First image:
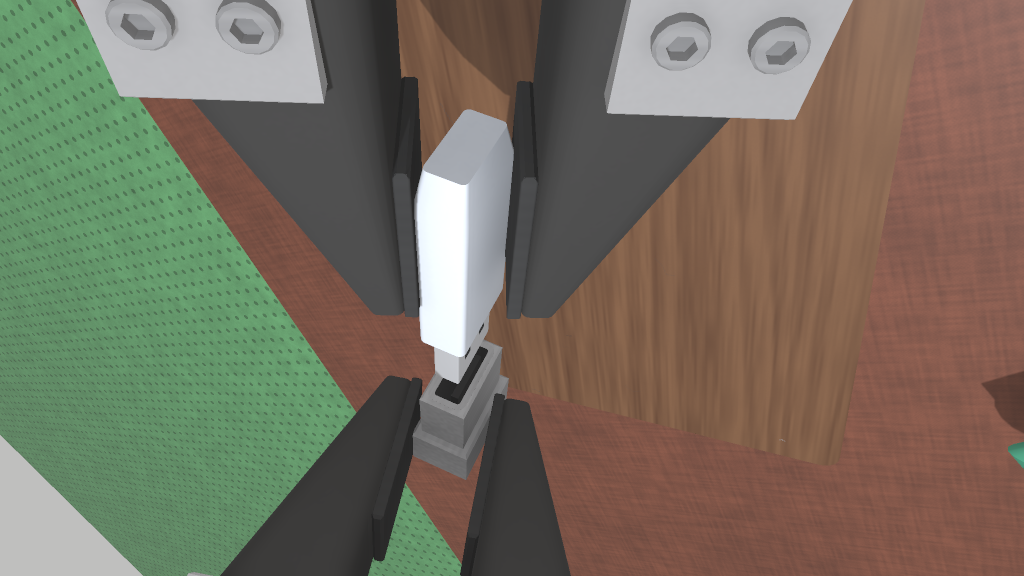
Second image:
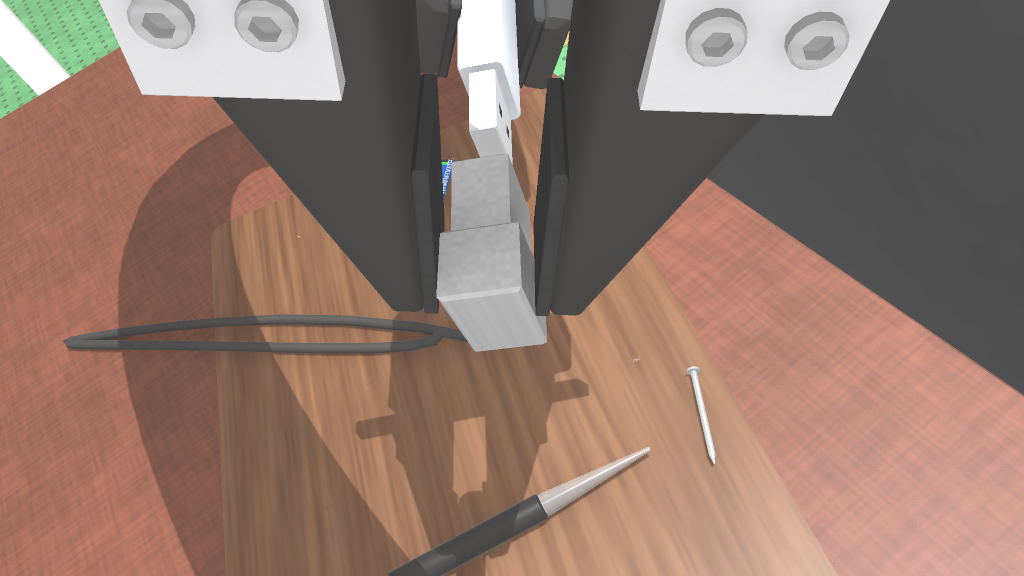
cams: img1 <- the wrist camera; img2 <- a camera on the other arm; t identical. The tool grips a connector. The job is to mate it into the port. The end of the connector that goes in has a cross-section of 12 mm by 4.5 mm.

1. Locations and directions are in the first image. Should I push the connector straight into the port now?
Yes. It's lined up and straight, so slide it straight in.

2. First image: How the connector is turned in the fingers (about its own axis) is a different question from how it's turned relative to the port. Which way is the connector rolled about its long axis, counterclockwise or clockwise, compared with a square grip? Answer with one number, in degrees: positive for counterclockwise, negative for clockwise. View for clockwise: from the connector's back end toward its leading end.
-25.2
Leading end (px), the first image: [462, 352]
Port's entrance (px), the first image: [462, 371]
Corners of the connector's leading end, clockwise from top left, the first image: [465, 321], [488, 330], [458, 385], [434, 374]
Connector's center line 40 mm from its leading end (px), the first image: [465, 194]
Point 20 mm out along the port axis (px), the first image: [463, 309]
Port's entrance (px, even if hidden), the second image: [492, 186]
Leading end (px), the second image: [491, 151]
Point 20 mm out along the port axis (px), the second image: [490, 89]
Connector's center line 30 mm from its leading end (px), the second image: [488, 18]
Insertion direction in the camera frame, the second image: [0.03, 0.89, -0.46]
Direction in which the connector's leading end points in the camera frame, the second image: [0.03, 0.89, -0.46]
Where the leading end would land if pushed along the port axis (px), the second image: [492, 186]
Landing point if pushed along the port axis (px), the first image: [461, 371]
